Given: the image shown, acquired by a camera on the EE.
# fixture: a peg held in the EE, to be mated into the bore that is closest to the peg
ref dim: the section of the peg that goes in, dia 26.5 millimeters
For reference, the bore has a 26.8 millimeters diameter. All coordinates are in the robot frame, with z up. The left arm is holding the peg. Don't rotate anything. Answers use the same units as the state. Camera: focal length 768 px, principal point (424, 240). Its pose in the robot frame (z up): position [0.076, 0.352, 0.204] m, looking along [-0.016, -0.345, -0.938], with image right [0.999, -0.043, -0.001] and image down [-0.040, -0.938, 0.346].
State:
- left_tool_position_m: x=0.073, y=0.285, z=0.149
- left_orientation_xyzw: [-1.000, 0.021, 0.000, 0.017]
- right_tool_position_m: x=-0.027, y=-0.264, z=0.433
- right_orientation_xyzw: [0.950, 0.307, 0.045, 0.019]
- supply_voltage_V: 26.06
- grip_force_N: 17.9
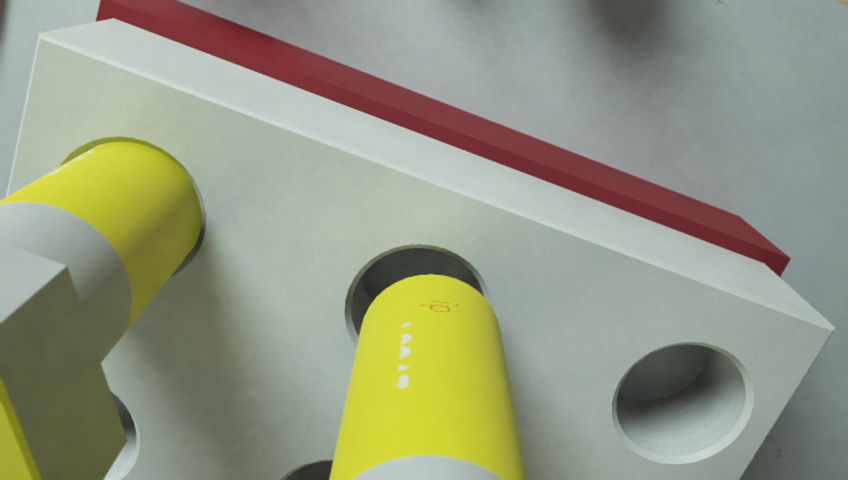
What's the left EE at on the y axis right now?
0.285 m
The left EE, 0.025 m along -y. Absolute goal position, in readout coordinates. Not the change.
x=0.073, y=0.260, z=0.149
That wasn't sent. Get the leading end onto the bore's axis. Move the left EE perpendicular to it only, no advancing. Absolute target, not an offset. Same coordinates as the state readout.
x=0.071, y=0.287, z=0.149
